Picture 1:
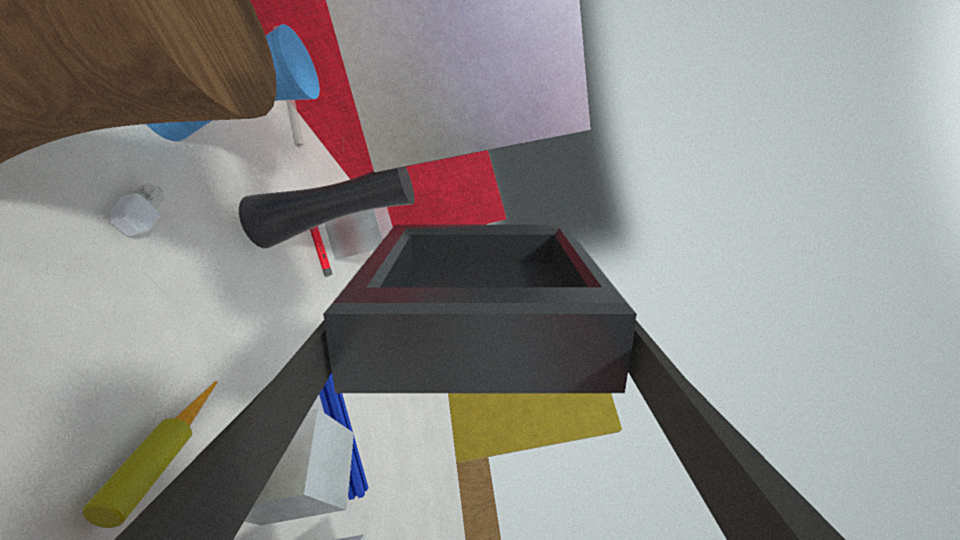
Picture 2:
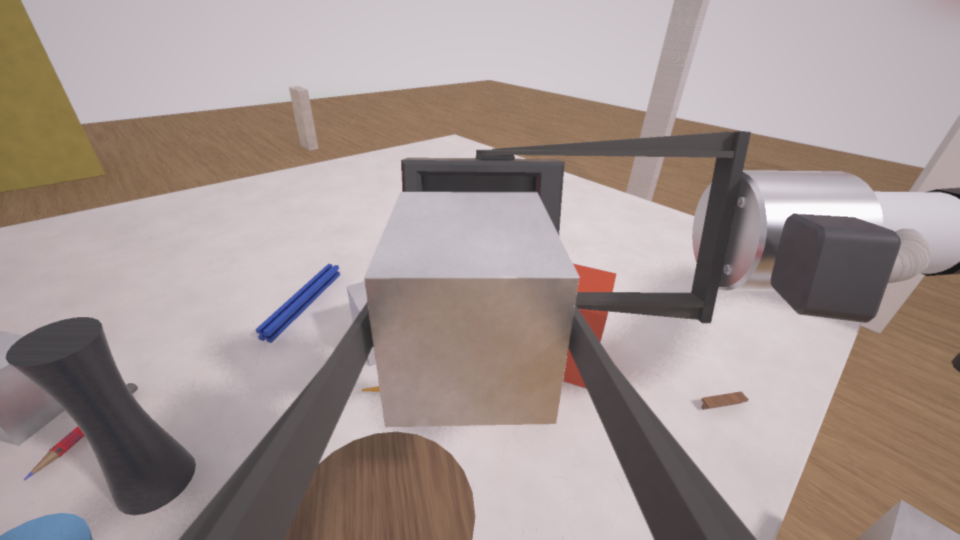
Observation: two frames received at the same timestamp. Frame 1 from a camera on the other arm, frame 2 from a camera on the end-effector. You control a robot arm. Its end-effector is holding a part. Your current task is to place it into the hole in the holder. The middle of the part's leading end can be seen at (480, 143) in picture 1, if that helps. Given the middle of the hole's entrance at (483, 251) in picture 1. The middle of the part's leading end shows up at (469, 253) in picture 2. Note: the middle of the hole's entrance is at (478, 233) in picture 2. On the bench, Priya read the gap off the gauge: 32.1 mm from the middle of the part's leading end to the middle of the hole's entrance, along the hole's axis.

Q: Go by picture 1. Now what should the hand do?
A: Swing the part's tail end 11° right, pivoting on its leading end. Shift the part 0.10 cm right and 0.43 cm to the near side. Then slide it straight in.
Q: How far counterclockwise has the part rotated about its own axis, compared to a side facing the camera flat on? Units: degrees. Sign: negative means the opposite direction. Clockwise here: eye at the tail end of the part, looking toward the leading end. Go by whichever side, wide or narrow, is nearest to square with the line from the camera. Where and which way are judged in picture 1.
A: -1
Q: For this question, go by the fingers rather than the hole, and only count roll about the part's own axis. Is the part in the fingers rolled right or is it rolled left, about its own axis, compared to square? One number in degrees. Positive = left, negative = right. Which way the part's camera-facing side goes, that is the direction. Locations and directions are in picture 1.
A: 0
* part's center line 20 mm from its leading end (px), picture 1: (466, 69)
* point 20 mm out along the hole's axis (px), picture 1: (483, 186)
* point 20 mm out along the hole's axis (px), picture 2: (479, 243)
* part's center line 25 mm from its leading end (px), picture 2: (469, 285)
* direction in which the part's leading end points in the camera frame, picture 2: [-0.04, -0.49, 0.87]
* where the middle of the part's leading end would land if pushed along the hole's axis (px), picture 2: (469, 235)
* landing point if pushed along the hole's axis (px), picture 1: (480, 247)
